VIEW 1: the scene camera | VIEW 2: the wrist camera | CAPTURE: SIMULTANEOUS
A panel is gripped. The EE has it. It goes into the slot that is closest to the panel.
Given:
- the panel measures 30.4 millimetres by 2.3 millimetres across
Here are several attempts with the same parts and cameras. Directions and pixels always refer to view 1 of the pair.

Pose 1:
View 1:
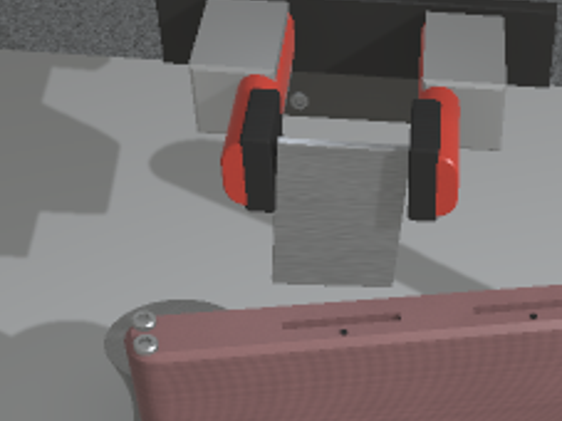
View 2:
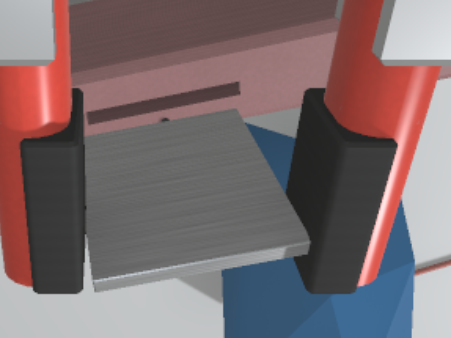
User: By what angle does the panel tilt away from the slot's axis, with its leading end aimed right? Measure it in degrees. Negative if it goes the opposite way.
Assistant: -4.9
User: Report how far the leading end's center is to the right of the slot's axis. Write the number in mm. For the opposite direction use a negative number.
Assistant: -2.2
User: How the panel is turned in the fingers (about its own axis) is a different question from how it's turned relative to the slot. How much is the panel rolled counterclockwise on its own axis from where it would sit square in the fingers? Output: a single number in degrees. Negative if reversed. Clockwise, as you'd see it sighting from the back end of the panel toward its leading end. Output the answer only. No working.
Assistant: 8.5
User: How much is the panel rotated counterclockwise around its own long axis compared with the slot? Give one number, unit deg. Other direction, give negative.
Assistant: -3.4
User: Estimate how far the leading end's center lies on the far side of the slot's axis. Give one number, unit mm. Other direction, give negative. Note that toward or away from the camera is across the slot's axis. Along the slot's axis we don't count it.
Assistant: 1.2
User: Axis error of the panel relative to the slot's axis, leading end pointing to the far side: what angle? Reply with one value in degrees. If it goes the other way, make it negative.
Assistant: -1.0
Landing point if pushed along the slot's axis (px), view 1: [333, 317]

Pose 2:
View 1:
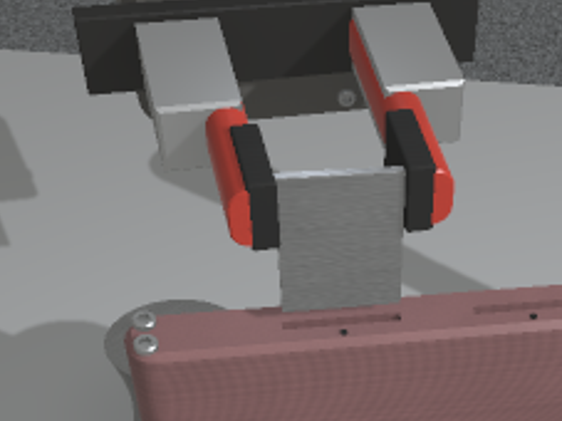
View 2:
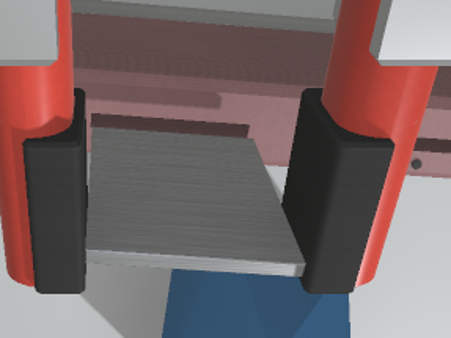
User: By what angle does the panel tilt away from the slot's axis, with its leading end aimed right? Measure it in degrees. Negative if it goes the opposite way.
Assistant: 0.0
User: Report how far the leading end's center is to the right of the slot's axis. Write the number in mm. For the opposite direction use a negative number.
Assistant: 0.0
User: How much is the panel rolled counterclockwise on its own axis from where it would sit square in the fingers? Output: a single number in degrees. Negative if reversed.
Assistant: -4.4
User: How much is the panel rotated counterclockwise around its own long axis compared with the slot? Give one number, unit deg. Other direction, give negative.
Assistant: 0.0
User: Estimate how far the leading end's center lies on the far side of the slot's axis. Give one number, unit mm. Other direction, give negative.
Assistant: 0.0
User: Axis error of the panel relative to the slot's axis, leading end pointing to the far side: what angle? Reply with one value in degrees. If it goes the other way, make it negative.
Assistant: 0.1
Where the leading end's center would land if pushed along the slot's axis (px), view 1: [341, 321]

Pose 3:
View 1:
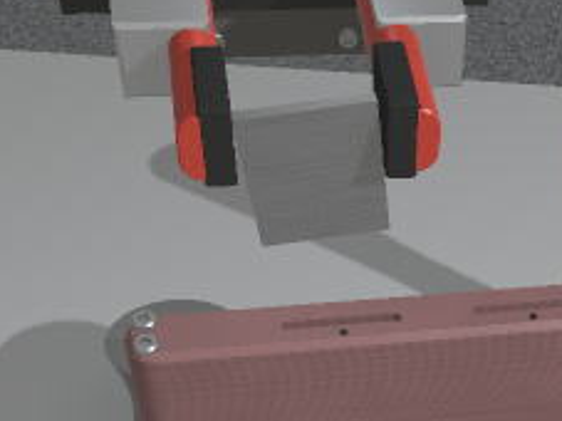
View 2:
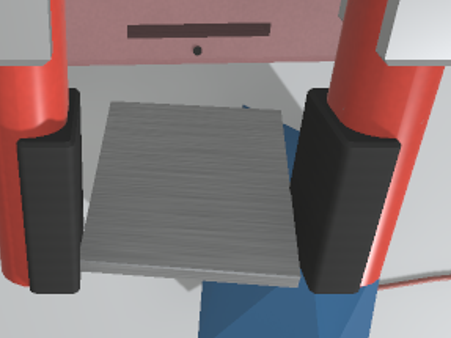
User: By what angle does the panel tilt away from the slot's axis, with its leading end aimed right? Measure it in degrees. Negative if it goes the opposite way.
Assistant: 5.4
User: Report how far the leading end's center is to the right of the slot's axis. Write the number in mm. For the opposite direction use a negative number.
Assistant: -3.5
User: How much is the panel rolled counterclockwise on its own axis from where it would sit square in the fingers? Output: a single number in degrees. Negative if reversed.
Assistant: 0.6
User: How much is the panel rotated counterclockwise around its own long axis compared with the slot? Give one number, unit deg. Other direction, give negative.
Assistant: -1.0
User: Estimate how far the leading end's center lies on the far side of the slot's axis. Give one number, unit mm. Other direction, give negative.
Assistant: -5.3
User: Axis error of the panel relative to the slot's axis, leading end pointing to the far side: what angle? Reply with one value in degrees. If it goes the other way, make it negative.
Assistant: 11.2
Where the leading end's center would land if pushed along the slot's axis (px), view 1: [328, 335]
